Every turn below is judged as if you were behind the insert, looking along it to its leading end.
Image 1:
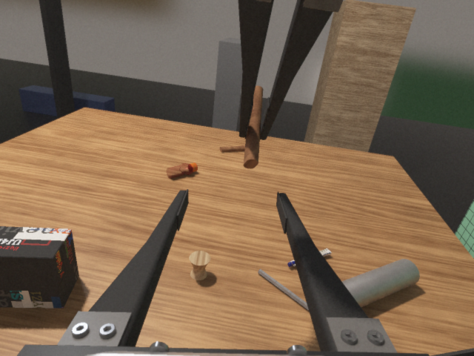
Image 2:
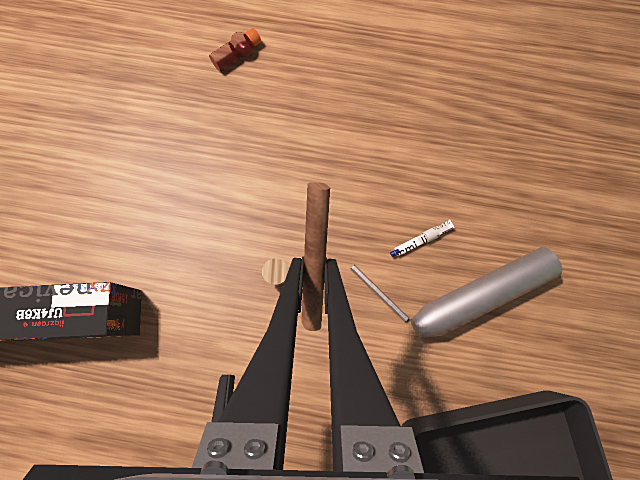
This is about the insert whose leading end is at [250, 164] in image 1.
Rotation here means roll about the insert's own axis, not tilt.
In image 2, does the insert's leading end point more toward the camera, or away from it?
Away
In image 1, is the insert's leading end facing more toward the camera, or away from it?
Toward
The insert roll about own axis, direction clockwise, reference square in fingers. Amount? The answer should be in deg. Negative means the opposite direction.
-16
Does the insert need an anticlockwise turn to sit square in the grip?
No
